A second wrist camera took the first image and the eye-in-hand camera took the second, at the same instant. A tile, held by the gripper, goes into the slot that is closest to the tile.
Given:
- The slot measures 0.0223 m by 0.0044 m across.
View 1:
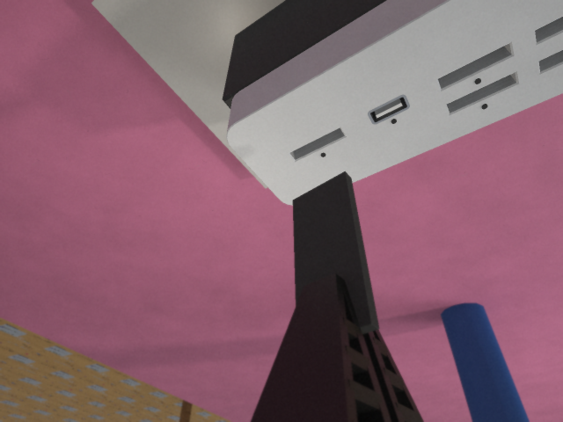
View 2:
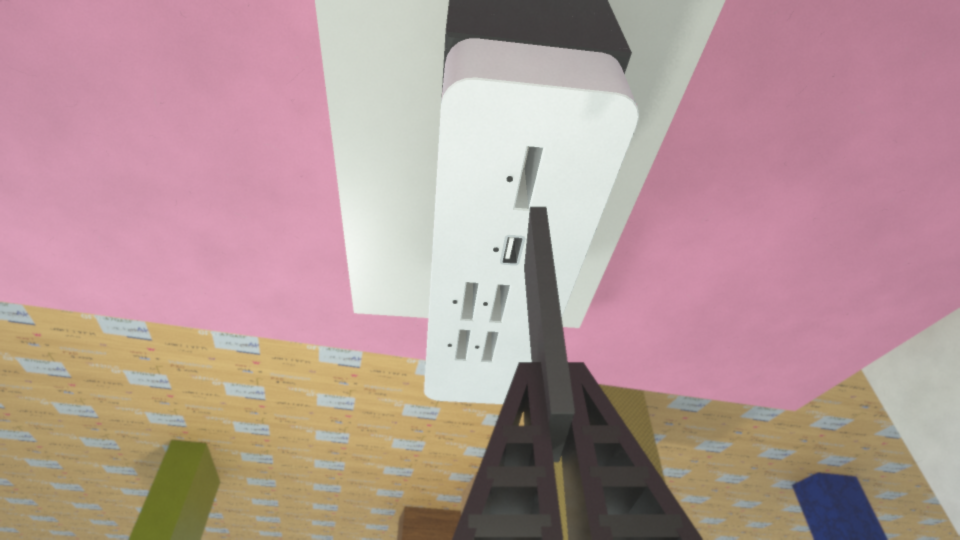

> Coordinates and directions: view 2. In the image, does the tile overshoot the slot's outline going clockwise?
No.
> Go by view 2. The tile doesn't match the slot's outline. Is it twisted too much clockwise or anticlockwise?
anticlockwise
